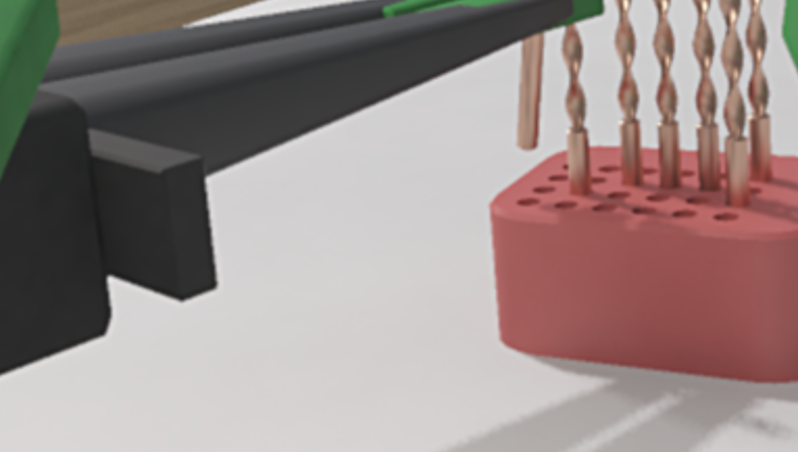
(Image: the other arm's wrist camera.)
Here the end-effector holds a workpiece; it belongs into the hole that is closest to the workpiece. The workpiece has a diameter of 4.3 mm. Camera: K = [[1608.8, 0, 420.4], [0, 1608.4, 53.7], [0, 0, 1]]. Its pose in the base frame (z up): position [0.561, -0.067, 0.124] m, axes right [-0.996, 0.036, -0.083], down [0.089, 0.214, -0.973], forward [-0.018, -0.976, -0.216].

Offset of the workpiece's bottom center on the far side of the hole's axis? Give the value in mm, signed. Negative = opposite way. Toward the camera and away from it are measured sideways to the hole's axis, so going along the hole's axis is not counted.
+0.6
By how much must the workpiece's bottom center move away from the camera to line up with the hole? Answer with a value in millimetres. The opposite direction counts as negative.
-0.6
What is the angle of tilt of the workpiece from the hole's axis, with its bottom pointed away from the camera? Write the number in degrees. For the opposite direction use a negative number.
+6.7
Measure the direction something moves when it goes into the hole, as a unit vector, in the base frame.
[0.00, 0.00, -1.00]
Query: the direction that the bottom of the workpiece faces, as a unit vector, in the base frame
[0.11, -0.12, -0.99]
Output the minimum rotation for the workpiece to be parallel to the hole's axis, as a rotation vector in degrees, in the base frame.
[7, 6, 0]
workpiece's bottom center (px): (527, 147)
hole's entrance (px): (528, 202)
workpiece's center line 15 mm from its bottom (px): (531, 73)
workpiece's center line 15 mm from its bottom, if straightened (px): (521, 70)
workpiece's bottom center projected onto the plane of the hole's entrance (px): (531, 200)
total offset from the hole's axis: 0.8 mm
